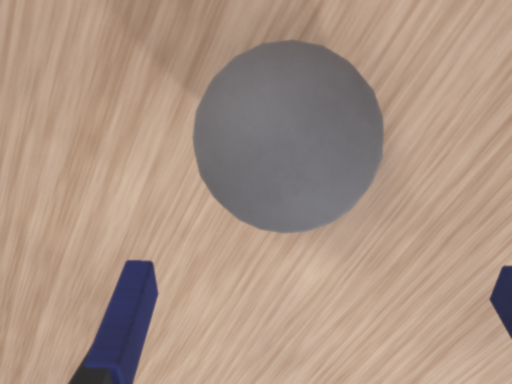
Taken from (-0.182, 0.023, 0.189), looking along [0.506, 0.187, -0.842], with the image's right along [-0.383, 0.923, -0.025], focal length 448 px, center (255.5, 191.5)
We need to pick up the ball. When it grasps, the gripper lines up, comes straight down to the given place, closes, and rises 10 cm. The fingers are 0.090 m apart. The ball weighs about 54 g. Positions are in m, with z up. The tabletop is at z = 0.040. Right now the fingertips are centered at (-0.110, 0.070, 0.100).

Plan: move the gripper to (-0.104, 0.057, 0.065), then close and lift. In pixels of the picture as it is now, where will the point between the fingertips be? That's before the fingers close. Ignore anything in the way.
(267, 206)

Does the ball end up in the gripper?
No.

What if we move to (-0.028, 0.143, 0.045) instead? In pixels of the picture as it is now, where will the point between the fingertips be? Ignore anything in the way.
(367, 357)

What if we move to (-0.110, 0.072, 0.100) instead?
(328, 281)

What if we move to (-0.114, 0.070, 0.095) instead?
(327, 258)

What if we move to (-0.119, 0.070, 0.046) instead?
(319, 156)

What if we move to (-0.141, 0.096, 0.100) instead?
(478, 225)

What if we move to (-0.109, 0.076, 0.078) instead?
(331, 237)

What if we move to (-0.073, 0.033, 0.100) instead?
(151, 326)
